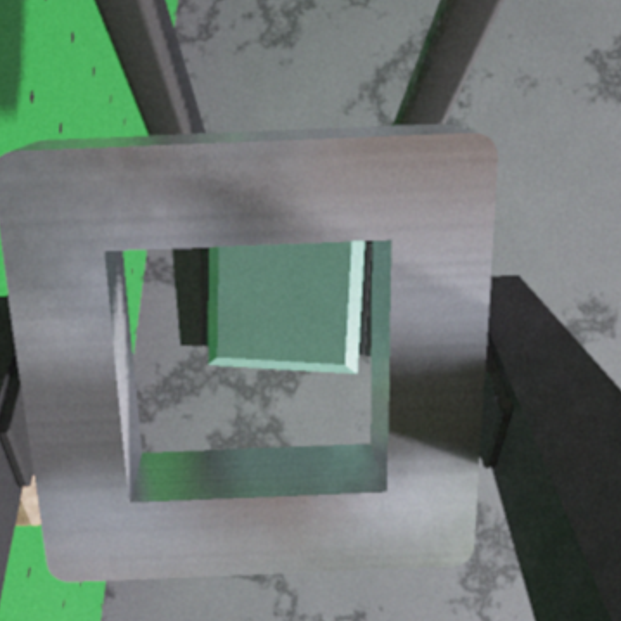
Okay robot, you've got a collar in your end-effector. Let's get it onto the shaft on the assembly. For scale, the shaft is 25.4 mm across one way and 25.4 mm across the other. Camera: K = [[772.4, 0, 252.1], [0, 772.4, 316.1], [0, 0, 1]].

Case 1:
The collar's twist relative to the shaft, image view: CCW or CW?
CCW
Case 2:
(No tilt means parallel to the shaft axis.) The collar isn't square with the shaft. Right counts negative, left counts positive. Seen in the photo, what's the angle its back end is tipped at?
-8.1°
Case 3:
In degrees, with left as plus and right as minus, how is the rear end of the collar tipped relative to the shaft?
-8.1°
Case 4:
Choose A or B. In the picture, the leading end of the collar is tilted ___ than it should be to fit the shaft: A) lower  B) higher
B
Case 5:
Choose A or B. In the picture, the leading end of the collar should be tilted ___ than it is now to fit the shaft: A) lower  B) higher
A
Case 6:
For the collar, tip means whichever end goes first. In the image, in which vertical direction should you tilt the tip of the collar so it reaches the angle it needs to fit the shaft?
Down
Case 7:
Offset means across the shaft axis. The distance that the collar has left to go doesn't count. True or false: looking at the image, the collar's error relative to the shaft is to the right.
False
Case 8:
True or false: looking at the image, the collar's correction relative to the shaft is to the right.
True
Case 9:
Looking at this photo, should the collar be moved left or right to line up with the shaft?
It should be moved right.
